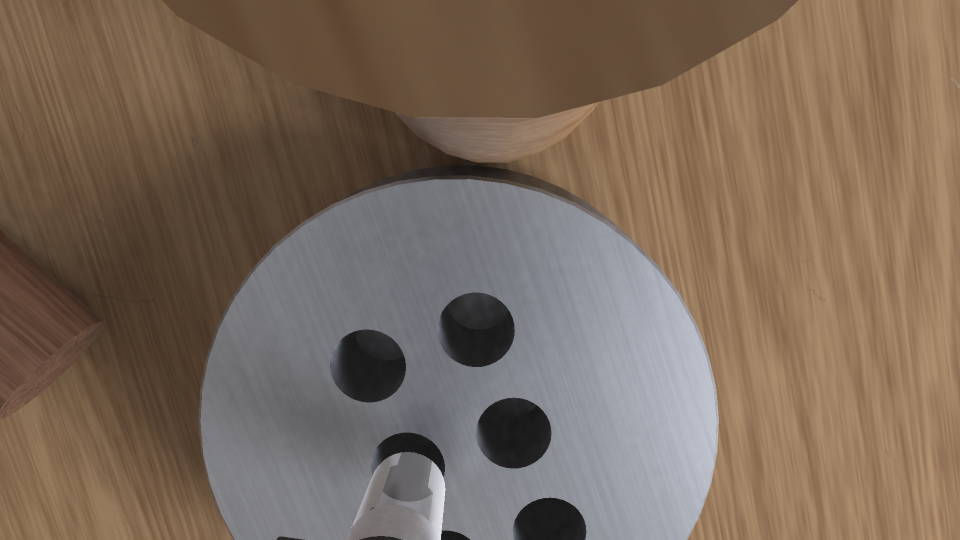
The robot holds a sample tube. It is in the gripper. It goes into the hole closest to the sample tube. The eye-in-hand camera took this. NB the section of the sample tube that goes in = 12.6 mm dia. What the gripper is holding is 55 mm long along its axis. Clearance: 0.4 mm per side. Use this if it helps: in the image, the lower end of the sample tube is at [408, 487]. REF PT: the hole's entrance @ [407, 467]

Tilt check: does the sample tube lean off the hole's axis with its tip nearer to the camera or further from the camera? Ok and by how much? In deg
Further, 9°

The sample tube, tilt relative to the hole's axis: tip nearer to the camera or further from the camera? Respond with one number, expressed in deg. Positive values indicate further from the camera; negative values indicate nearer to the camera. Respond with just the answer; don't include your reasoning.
9

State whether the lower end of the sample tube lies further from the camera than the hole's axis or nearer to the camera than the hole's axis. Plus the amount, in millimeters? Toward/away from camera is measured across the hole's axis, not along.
Nearer, 0.7 mm
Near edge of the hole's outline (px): [415, 433]
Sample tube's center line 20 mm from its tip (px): [397, 531]
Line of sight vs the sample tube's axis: 18°
